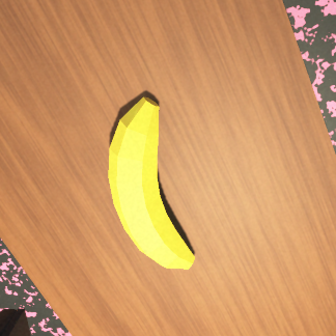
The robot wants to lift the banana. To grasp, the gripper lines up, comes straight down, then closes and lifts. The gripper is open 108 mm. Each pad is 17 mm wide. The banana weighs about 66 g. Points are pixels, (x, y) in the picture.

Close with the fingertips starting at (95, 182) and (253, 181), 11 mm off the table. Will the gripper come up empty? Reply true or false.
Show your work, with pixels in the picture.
Way in: clear.
The fingers overlap it by 18 mm from their tips.
Width at the pads: 35 mm
Once gripped, the pads press on it about 5° from head-on.
Weight: about 66 g
Center of mass: (144, 198), 15 mm horizontally from the middle of where it's gripped
The pads can hold that.
Answer: false
